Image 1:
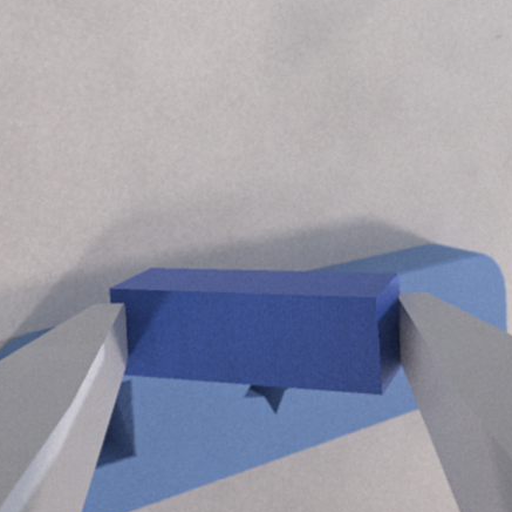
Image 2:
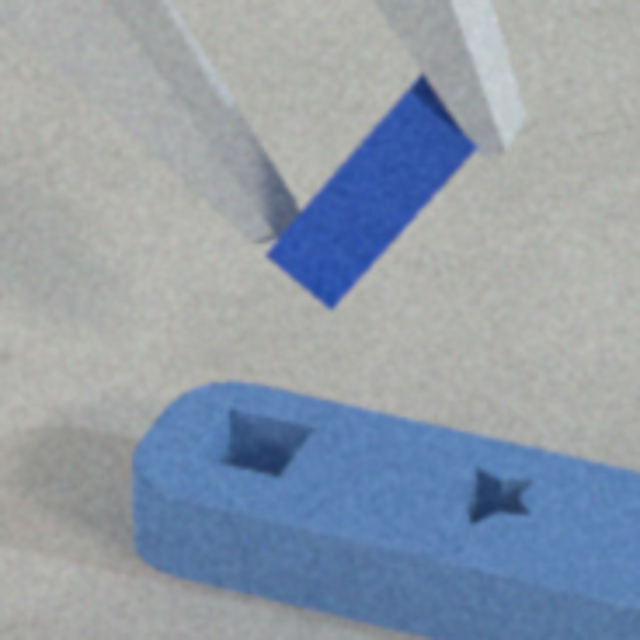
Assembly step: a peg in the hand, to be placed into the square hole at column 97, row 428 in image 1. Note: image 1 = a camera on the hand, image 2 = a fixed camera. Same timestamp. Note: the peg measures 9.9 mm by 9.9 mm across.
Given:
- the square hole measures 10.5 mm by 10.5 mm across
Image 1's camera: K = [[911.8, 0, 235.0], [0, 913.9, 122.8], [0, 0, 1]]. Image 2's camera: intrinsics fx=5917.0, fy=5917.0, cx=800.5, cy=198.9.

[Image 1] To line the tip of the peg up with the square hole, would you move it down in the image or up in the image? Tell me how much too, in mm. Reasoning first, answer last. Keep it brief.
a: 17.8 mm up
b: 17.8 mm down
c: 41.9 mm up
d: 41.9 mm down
Tip at [134, 319], square hole at [97, 428]
Gap along the axis ≈ 13.3 mm
Pushed straight in, it lands at [88, 296]
Its miss has a component of 134.0 px up in the image
Scale that way ≈ 7.52 px/mm
Offset = 134.0 / 7.52 = 17.8 mm
Answer: b
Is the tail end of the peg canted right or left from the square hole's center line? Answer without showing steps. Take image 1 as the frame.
Right
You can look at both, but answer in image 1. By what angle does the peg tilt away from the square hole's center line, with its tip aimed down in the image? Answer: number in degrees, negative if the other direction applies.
4
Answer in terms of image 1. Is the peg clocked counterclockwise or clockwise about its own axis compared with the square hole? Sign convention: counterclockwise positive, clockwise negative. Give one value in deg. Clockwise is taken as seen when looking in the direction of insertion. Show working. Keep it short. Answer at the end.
Across its tip, its midline runs from [130, 277] to [137, 360]
Matched to the square hole, that would run from [130, 277] to [137, 360]
So it's rolled about 0°
Answer: 0
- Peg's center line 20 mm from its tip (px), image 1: [294, 326]
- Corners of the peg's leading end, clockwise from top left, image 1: [109, 288], [151, 267], [157, 347], [116, 374]
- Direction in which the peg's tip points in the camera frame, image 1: [-0.92, 0.04, 0.40]
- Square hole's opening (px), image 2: [254, 441]
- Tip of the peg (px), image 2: [314, 262]
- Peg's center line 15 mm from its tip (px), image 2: [384, 183]
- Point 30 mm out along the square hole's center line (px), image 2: [251, 218]
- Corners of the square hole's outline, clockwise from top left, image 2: [229, 406], [315, 426], [278, 476], [192, 455]
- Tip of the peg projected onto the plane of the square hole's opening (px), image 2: [314, 358]
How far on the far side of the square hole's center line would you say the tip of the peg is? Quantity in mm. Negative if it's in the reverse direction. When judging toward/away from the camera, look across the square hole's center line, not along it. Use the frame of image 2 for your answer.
16.4
